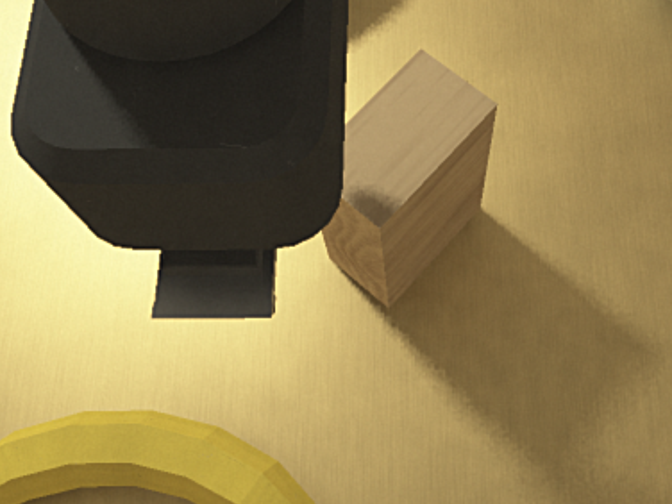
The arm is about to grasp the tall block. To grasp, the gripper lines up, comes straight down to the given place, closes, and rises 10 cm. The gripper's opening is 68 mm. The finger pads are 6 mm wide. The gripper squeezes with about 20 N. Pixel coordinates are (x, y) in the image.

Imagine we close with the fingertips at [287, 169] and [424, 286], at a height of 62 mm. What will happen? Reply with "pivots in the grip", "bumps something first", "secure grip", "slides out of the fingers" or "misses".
secure grip
